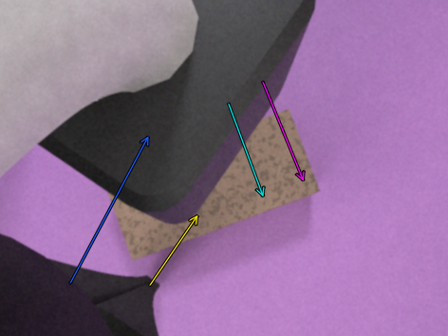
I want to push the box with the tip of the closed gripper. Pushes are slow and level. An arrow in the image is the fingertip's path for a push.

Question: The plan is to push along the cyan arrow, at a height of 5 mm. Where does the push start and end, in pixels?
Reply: From [228, 103] to [262, 195]

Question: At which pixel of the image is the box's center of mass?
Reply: [212, 186]

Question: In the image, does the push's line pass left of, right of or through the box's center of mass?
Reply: Right of it

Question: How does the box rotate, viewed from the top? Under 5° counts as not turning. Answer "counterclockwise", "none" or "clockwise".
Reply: clockwise
